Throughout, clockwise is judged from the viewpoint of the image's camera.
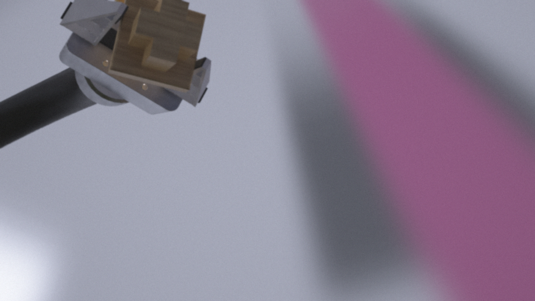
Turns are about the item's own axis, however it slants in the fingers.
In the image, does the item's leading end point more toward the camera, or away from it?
Toward

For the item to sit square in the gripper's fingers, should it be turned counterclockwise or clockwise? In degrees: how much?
17 degrees clockwise
